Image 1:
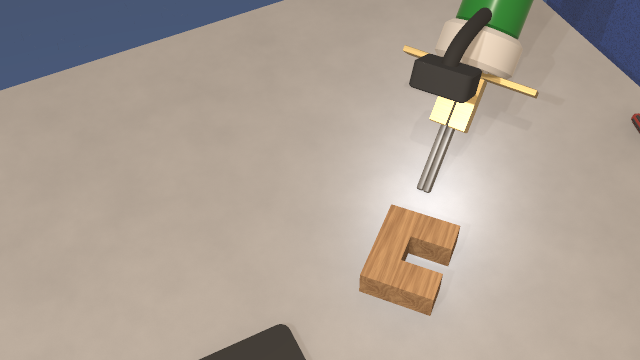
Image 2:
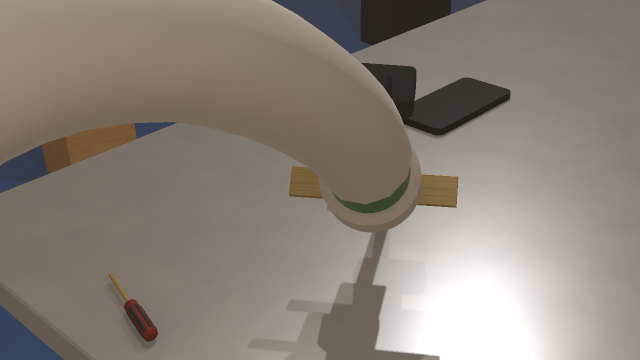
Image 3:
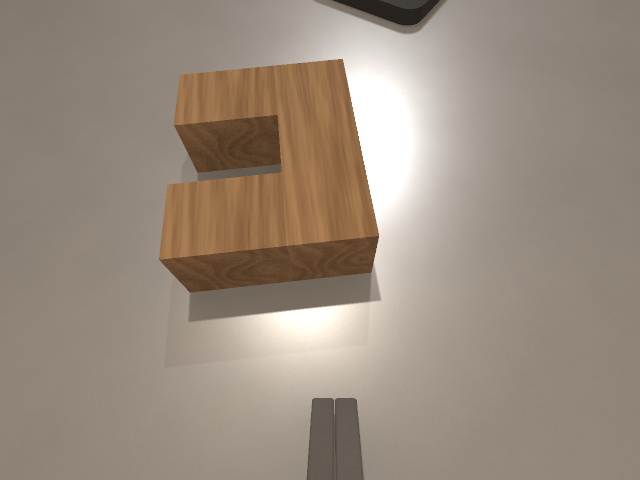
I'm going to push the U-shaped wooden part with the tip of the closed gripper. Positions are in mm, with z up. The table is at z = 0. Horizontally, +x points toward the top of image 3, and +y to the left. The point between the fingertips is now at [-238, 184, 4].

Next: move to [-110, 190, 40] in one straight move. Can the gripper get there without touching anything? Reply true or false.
false
